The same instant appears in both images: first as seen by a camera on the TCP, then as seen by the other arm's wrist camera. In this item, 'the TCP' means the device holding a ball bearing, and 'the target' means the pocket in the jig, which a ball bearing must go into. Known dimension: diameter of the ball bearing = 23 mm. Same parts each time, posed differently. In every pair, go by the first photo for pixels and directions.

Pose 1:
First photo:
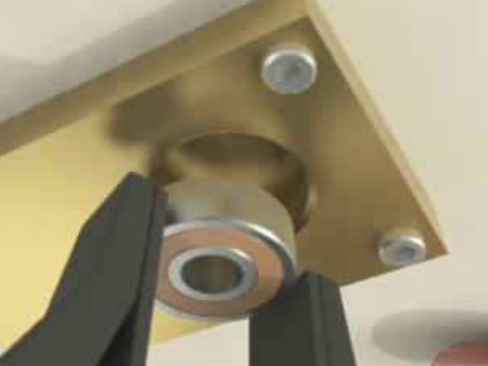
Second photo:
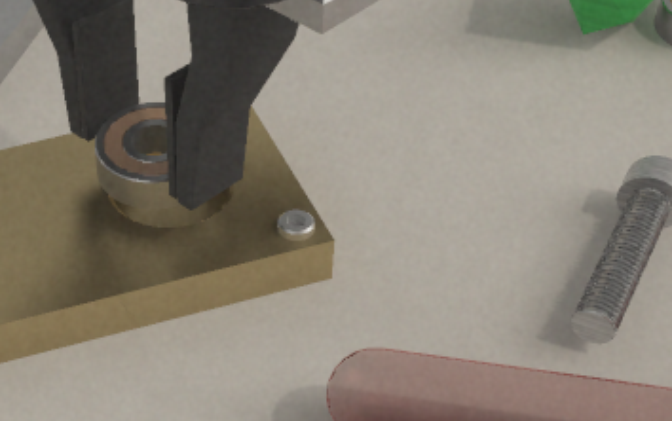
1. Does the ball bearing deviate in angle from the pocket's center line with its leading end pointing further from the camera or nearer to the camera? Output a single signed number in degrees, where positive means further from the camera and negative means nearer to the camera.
-2.7

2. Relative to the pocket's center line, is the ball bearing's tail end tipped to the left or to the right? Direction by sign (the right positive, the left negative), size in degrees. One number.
0.8
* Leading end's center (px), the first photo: (212, 232)
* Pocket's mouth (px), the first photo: (230, 196)
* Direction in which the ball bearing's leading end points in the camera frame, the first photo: [0.06, -0.60, 0.80]

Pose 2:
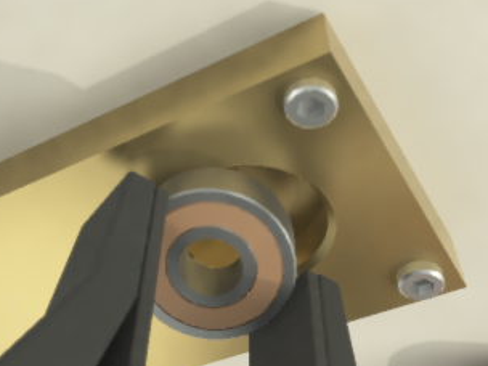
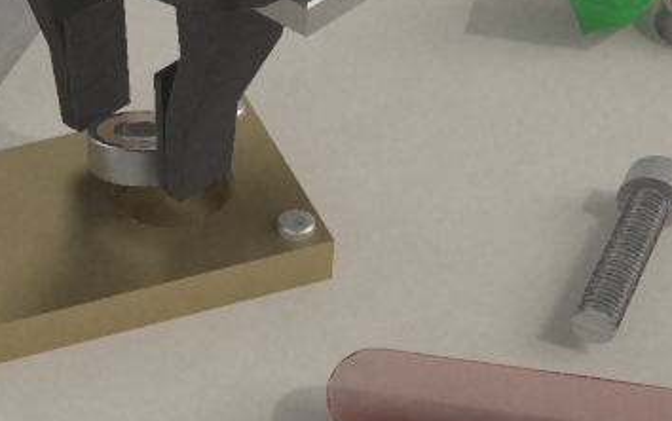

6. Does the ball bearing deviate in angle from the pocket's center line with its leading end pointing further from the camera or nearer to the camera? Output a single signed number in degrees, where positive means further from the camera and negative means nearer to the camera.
18.3

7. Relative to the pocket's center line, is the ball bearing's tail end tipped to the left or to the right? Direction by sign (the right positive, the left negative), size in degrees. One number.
-1.5
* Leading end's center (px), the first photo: (214, 241)
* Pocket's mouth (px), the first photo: (249, 228)
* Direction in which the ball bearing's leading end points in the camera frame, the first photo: [0.11, -0.25, 0.96]

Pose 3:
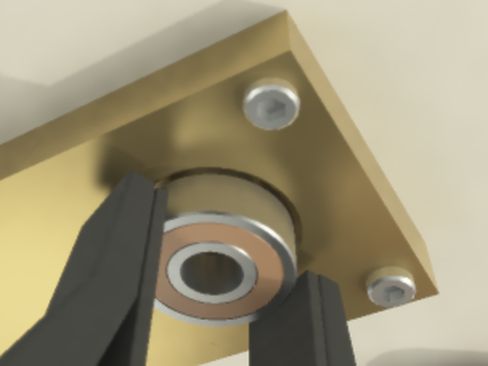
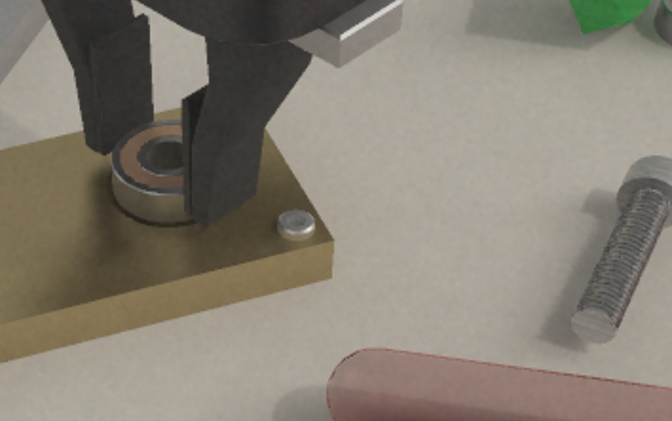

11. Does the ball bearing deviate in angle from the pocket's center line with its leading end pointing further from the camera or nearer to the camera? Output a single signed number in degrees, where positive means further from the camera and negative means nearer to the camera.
0.0

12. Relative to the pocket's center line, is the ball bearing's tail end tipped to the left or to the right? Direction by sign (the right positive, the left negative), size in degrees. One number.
0.0
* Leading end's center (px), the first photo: (213, 234)
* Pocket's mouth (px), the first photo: (213, 233)
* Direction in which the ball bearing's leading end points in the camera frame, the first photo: [0.08, -0.54, 0.84]
